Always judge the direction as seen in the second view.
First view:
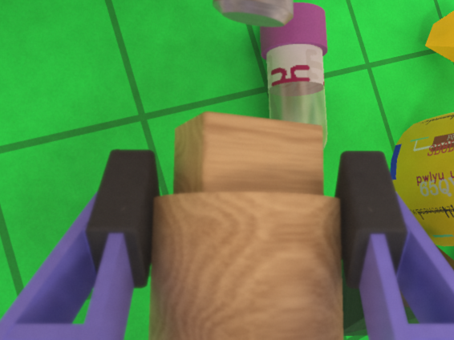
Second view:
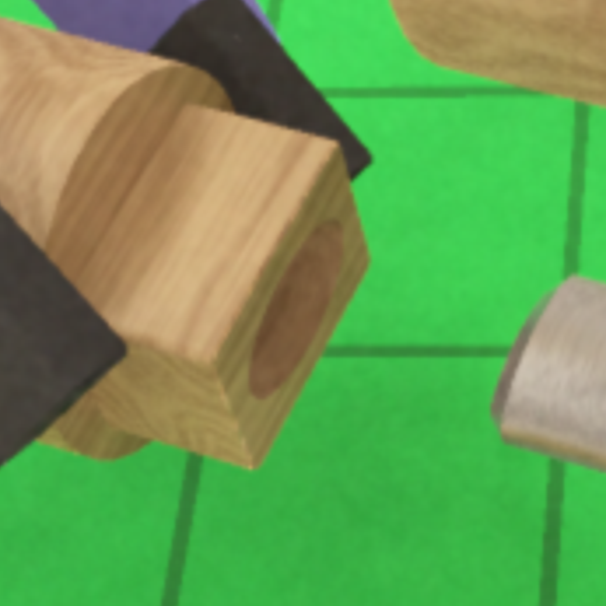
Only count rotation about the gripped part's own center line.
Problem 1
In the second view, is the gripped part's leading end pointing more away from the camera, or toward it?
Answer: toward

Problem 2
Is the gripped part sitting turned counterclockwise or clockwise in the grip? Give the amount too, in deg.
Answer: 26.4° counterclockwise
